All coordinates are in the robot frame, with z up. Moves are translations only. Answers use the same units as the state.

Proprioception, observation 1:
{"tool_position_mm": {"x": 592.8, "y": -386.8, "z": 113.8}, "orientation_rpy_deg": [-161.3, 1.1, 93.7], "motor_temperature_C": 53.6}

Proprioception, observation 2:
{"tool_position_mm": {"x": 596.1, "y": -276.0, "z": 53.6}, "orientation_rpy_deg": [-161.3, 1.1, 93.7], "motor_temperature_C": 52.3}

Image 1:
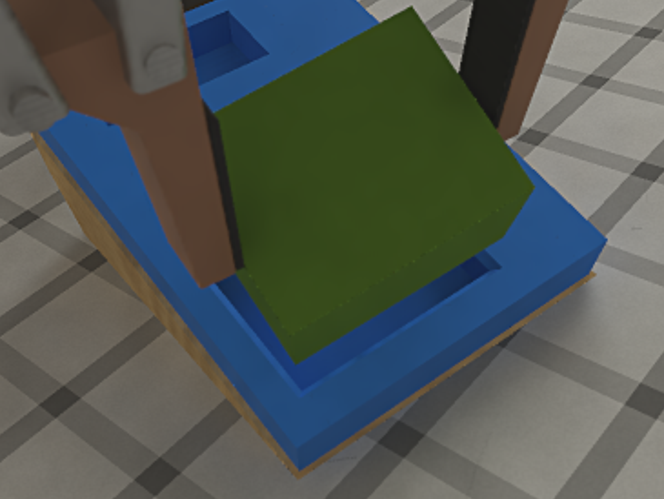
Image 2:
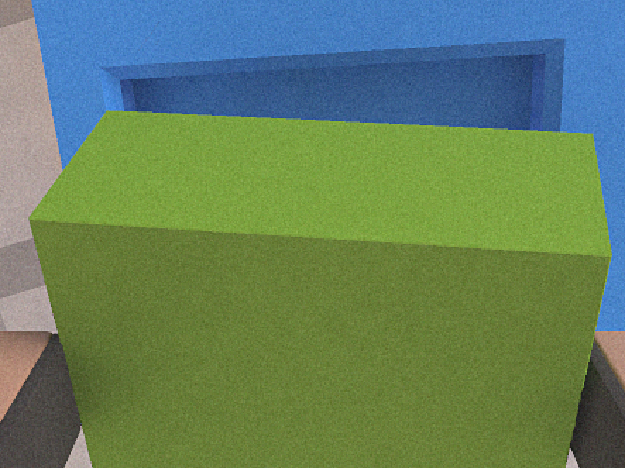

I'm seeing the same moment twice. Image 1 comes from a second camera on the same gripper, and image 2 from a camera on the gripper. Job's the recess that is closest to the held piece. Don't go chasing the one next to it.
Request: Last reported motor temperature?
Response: 52.3 C

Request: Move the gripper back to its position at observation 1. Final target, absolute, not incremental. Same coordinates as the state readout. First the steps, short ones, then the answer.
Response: Now at {"x": 596.1, "y": -276.0, "z": 53.6}
Move by {"x": -3.3, "y": -110.8, "z": 60.2}
x: 596.1 - 3.3 = 592.8
y: -276.0 - 110.8 = -386.8
z: 53.6 + 60.2 = 113.8
Answer: {"x": 592.8, "y": -386.8, "z": 113.8}
